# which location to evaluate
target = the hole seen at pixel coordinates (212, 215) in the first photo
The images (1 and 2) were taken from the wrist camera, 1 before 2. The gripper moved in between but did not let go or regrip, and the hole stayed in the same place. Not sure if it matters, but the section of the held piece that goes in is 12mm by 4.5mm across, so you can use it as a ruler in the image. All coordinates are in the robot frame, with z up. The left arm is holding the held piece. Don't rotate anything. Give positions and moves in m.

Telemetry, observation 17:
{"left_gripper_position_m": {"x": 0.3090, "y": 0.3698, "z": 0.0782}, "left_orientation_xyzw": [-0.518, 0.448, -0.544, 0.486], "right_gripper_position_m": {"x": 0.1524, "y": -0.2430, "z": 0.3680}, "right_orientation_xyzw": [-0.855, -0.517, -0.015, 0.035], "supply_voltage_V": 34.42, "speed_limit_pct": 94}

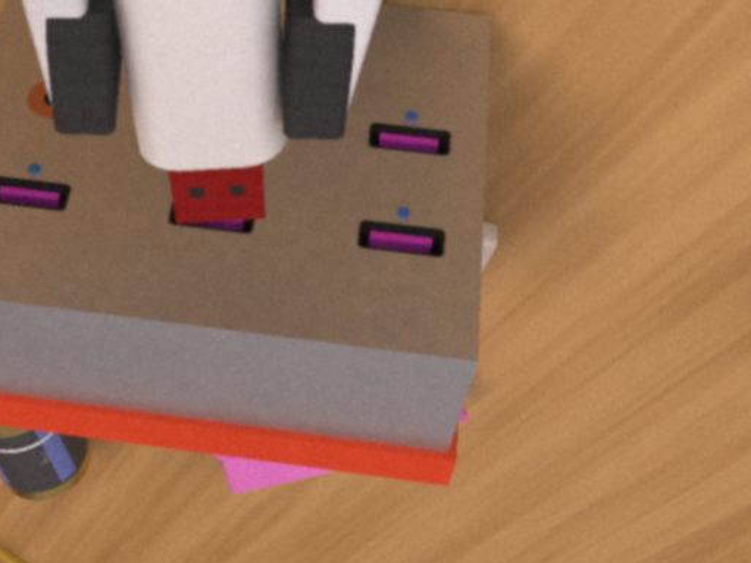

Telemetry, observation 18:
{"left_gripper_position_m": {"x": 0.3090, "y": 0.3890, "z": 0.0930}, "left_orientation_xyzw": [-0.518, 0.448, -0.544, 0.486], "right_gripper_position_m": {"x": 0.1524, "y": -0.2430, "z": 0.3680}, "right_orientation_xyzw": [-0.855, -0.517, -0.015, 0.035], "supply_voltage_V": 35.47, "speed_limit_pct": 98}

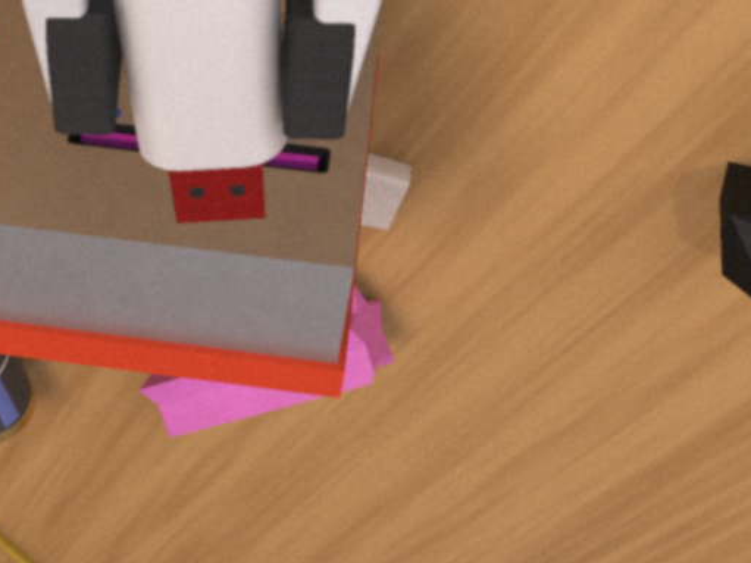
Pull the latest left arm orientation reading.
[-0.518, 0.448, -0.544, 0.486]
